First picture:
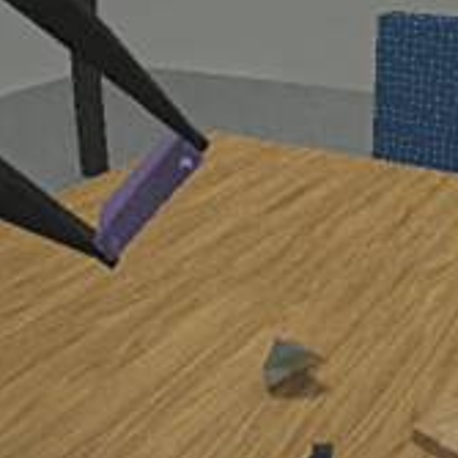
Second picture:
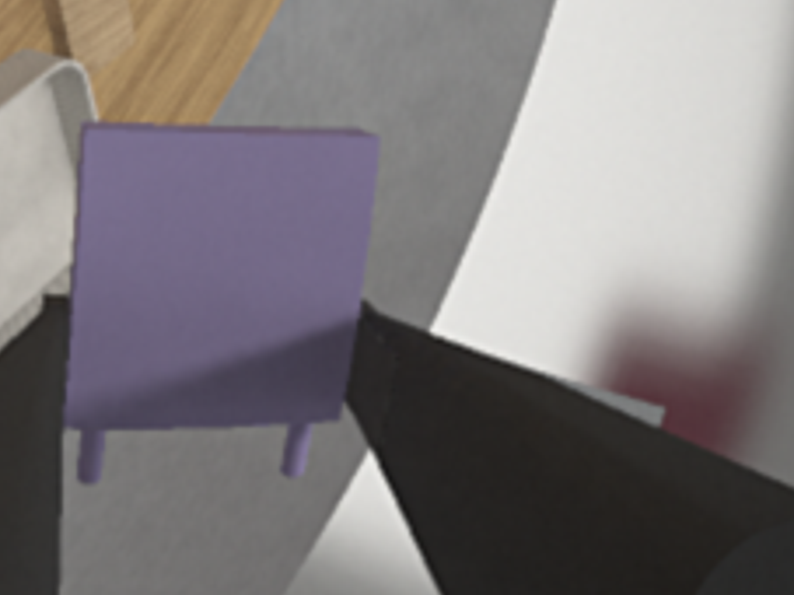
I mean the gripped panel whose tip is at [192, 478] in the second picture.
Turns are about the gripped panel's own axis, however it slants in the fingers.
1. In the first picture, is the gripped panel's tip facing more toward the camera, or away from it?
Toward

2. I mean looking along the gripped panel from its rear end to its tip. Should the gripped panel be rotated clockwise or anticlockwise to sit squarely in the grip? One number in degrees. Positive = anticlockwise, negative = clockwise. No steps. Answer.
-4
